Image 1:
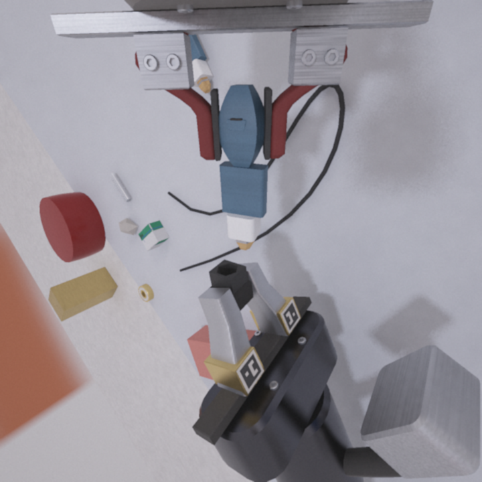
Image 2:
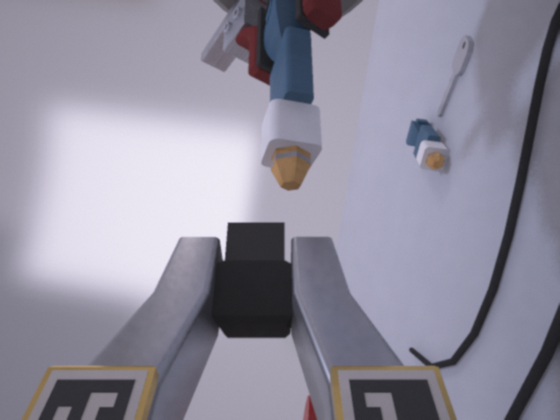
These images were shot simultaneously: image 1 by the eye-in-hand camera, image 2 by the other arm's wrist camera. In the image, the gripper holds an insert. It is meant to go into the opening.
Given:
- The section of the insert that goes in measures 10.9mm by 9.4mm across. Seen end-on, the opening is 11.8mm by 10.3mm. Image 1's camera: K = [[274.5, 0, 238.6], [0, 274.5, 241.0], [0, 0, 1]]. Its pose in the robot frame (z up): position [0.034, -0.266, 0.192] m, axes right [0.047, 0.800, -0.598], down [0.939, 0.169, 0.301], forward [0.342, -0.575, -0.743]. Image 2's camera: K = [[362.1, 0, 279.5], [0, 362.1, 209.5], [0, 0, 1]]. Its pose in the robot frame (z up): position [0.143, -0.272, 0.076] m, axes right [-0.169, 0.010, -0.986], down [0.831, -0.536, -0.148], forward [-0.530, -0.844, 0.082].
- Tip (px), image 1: (244, 247)
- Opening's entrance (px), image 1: (227, 268)
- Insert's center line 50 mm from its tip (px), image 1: (243, 153)
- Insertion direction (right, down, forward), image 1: [0.12, 0.87, 0.49]
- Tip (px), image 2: (290, 186)
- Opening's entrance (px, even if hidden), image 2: (257, 236)
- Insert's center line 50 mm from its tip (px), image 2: (288, 44)
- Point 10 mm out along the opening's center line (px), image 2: (258, 203)
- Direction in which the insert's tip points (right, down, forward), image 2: [0.00, 0.92, -0.40]
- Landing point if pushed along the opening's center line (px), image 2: (291, 223)
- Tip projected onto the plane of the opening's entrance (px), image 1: (247, 264)
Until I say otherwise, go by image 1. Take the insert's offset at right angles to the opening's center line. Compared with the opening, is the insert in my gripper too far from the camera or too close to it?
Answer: It's too far from the camera.
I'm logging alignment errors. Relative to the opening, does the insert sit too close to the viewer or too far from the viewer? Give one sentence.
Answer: It sits too far from the viewer.
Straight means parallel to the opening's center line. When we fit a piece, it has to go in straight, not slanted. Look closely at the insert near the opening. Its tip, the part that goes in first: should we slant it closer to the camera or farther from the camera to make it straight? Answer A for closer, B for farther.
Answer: A
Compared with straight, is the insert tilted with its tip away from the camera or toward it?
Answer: It's tilted with its tip away from the camera.
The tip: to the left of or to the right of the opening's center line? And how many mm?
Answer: Right, 11.1 mm
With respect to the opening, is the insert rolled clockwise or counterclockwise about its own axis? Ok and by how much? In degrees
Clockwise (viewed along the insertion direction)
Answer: Counterclockwise, 14 deg
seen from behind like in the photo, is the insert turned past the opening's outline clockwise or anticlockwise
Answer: anticlockwise
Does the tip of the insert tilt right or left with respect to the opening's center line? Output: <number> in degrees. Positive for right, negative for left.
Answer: -5
